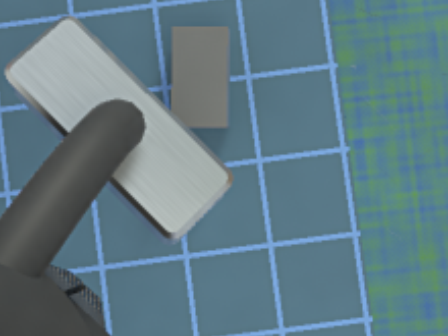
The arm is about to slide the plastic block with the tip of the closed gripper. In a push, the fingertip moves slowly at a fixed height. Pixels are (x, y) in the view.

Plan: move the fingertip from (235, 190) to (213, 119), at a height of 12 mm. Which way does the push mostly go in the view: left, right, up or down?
up

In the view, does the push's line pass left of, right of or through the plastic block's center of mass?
Through it

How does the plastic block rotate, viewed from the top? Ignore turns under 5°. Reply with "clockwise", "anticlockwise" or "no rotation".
no rotation
